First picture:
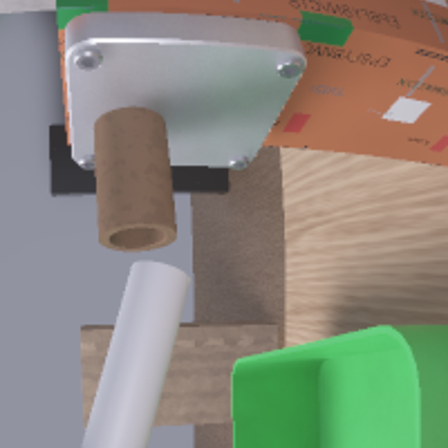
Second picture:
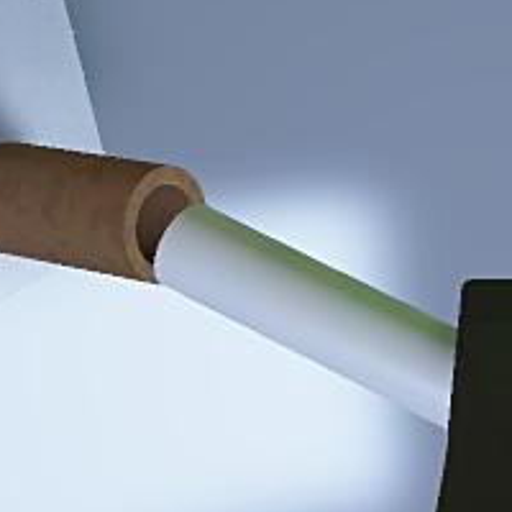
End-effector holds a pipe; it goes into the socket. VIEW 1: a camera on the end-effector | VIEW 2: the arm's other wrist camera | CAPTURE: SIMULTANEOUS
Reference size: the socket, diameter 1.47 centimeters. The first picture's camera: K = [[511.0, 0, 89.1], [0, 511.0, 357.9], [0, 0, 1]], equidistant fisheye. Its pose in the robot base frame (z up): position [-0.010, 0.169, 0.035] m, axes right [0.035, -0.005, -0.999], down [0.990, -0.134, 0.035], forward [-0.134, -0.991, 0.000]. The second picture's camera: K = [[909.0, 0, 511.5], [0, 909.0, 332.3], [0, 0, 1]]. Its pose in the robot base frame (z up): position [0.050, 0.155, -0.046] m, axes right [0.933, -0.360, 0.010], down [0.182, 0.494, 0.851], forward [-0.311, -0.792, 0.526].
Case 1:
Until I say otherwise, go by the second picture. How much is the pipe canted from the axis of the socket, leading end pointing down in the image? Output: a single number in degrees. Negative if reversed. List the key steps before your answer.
Leading end at (184, 245)
30 mm back along its center line: (348, 327)
If it were straight, that would be at (351, 275)
The difference has a component of 52.0 px down in the image
At about 6.63 px/mm, that's 52.0 / 6.63 = 7.8 mm
Its rear end leans asin(7.8 / 30) = 15° that way, so its leading end points up in the image
=> -15
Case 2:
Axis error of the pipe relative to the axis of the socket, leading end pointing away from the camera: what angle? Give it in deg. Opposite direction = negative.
-9
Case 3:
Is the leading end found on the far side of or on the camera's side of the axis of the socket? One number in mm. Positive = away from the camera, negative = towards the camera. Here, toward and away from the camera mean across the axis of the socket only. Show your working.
The second picture: leading end at (184, 245), socket at (168, 226)
The first picture: leading end at (161, 273), socket at (138, 238)
Let g be the gap along the axis, d the offset away from the second picture's camera, and s the offset downward in the second picture
s ≈ 2.6 mm
In the second picture it looks 2.9 mm out along the axis: 0.77 g + 0.64 d - 0.01 s = 2.9
In the first picture it looks 4.9 mm across the axis (right is positive): -0.61 d - 0.79 s = 4.9
Solving: g = 13.3 mm, d = -11.4 mm
=> -11.4
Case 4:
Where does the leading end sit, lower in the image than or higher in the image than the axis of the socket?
Lower
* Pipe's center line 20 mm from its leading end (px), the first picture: (140, 353)
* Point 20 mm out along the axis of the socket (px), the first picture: (142, 311)
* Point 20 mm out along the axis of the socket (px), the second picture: (265, 243)
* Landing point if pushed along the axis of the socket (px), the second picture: (117, 232)
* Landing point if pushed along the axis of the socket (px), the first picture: (157, 222)
